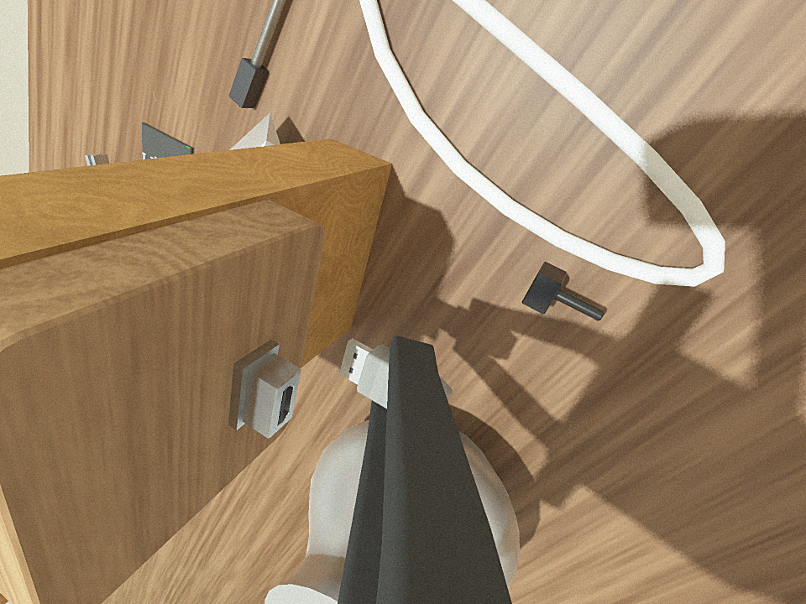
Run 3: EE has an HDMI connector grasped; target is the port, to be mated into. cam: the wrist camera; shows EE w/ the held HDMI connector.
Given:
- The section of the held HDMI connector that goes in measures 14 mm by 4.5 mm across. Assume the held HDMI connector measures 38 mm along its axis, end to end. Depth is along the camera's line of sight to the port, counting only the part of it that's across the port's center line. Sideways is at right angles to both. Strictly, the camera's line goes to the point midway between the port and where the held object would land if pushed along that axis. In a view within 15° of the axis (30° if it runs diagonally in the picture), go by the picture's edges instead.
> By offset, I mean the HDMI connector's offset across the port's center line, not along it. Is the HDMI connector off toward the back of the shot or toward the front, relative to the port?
Toward the back
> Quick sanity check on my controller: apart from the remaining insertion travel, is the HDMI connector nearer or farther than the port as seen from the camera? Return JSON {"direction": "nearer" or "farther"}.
{"direction": "farther"}
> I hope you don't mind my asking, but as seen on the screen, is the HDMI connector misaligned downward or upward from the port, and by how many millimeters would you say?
Upward, 22 mm
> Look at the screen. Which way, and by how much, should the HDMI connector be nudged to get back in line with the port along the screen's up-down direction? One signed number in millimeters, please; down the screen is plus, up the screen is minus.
+22 mm
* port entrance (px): [285, 404]
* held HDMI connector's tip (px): [346, 354]
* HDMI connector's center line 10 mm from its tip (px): [370, 368]
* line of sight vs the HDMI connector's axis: 70°
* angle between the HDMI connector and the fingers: 64°
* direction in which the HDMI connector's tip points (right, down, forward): [-0.86, -0.42, 0.29]
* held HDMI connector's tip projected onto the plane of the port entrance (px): [345, 354]
